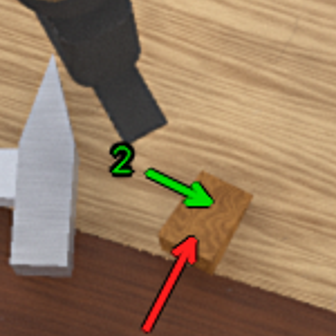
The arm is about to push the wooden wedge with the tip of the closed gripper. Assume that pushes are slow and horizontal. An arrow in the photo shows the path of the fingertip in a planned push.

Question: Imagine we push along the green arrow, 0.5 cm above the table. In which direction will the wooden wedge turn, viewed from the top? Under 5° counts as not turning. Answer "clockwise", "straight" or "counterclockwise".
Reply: clockwise
